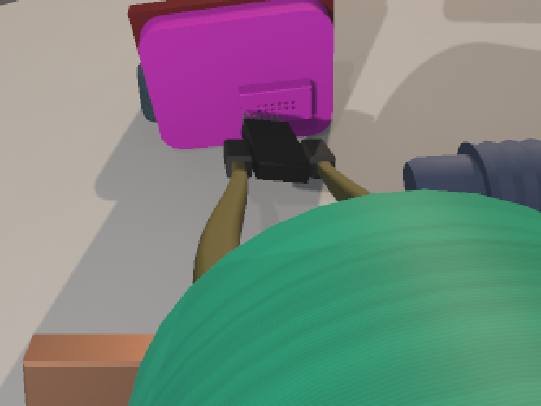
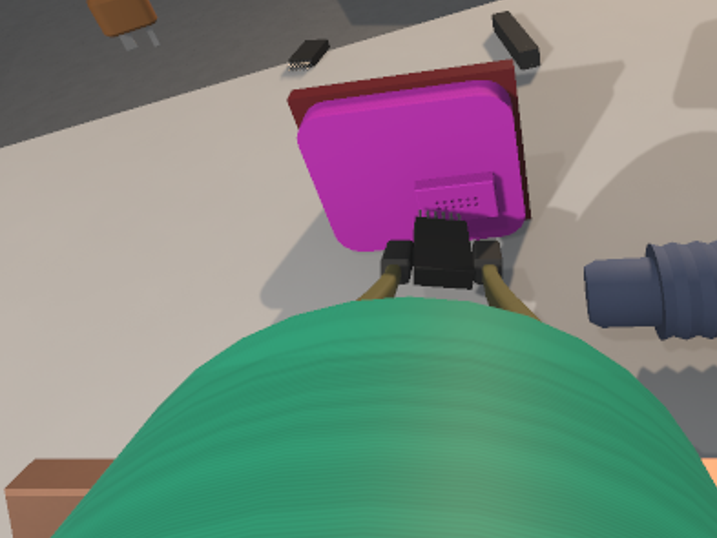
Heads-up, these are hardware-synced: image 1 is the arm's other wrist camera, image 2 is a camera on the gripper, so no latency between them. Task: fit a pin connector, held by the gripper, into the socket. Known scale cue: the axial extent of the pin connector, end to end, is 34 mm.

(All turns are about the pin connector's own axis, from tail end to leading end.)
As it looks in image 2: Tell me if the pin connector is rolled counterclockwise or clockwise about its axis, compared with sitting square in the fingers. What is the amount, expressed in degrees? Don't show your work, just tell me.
clockwise, 8.7°
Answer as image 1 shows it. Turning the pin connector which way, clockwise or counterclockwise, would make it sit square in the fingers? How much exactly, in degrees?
counterclockwise, 8.7°
